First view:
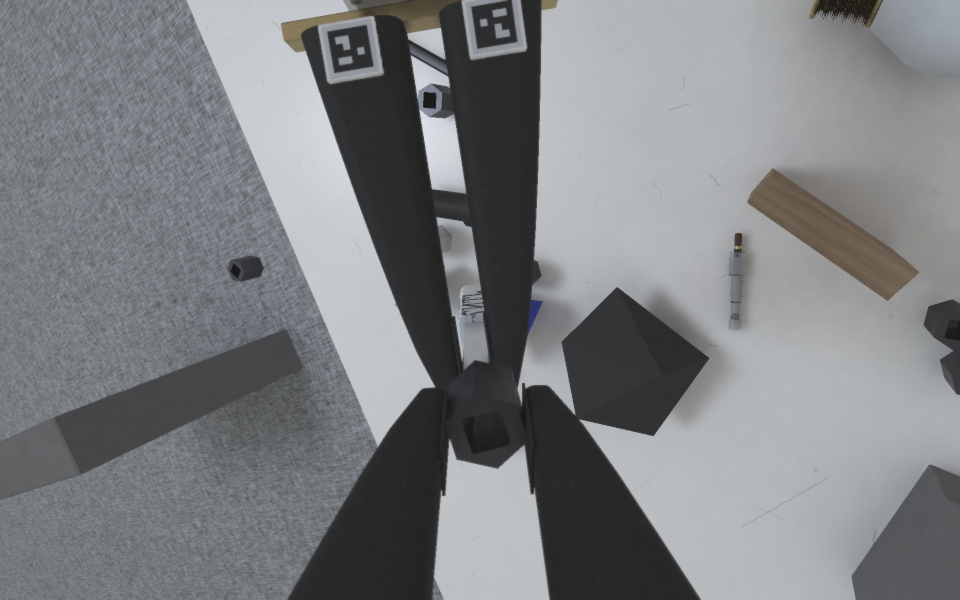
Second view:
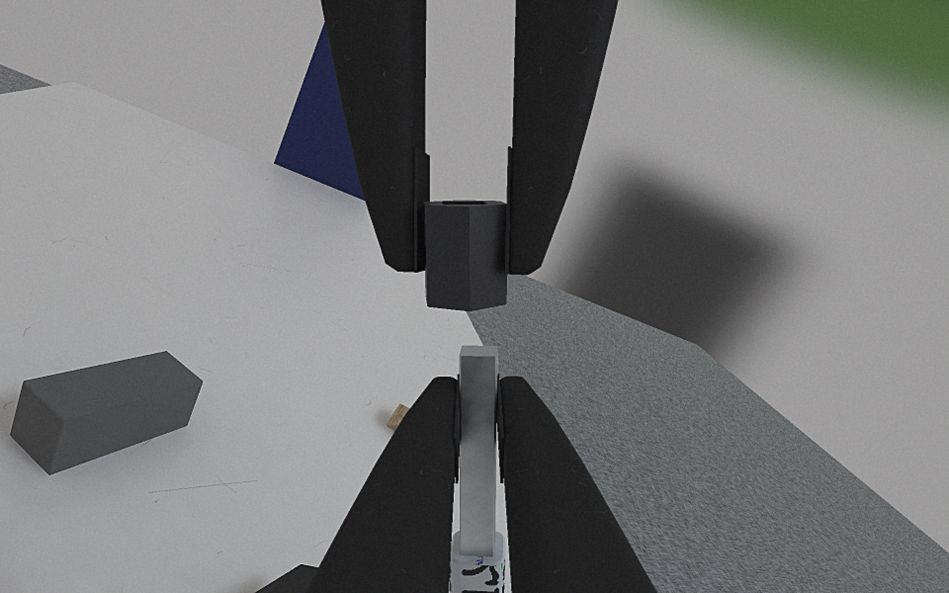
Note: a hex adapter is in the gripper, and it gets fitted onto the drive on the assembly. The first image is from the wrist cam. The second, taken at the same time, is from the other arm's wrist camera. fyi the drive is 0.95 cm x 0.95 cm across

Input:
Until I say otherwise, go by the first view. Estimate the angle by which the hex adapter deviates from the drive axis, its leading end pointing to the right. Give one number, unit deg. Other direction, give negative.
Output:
0
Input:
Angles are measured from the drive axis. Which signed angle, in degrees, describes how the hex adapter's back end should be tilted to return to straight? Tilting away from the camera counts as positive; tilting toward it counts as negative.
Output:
+3°
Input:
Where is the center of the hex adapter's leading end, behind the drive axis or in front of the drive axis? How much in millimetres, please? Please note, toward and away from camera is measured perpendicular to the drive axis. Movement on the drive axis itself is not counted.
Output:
In front, 9 mm
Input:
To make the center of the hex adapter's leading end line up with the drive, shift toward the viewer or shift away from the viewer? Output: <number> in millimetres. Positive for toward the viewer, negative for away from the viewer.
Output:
-9
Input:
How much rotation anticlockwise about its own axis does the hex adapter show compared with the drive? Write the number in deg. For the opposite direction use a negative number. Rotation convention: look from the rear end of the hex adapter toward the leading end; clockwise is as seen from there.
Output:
10
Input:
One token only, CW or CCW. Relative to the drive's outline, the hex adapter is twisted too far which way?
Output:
CCW
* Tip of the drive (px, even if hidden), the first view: (477, 397)
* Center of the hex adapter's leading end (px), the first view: (485, 392)
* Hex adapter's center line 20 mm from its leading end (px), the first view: (486, 426)
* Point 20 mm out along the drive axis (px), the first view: (477, 431)
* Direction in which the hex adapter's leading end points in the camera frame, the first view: [0.01, -0.28, 0.96]
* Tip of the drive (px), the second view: (479, 350)
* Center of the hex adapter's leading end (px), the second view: (464, 300)
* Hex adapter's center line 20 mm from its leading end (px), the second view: (464, 215)
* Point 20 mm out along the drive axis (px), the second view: (479, 273)
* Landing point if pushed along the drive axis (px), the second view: (464, 361)
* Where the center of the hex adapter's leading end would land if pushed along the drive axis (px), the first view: (484, 370)
